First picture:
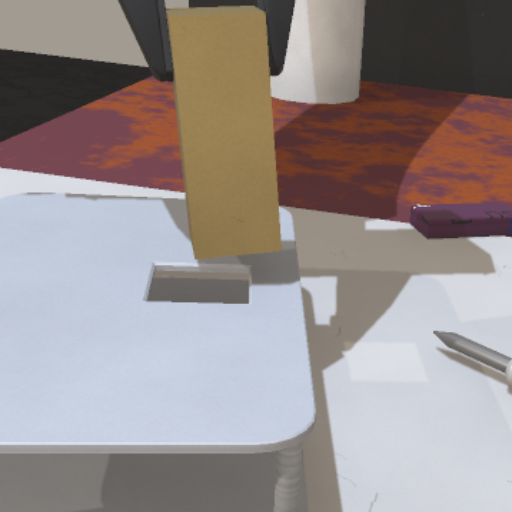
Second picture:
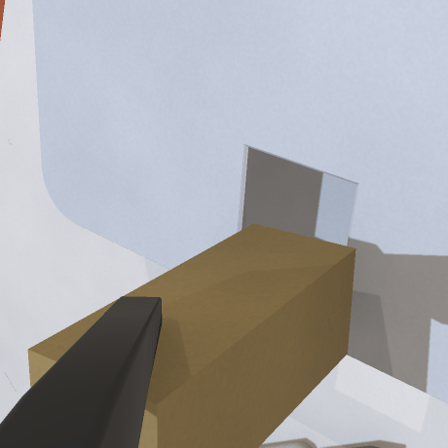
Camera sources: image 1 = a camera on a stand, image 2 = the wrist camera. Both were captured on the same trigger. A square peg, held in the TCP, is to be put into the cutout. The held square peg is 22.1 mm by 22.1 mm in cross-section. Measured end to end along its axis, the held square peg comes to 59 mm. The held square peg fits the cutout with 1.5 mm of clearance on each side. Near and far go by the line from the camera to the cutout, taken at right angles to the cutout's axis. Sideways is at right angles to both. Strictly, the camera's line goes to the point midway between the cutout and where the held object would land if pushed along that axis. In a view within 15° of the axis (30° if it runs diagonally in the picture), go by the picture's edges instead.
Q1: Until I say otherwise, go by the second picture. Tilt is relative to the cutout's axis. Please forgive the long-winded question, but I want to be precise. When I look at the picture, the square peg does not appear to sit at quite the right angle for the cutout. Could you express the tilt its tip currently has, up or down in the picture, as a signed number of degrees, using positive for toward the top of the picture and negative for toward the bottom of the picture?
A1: -2°
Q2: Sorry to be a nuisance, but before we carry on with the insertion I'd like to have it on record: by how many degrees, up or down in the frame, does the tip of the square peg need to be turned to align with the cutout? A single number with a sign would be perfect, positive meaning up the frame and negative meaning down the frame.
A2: +2°
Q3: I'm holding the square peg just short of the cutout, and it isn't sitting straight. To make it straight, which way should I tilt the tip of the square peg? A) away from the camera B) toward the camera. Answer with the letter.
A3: B
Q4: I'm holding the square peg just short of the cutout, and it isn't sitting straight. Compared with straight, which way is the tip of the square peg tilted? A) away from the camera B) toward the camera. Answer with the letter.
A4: A
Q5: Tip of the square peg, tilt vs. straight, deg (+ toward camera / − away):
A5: -6°
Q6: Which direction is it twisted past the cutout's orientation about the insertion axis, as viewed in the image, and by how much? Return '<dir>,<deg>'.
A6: counterclockwise,7
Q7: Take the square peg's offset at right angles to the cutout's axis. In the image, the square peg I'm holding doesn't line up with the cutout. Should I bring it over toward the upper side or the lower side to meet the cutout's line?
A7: upper
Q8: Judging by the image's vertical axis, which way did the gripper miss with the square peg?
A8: Down
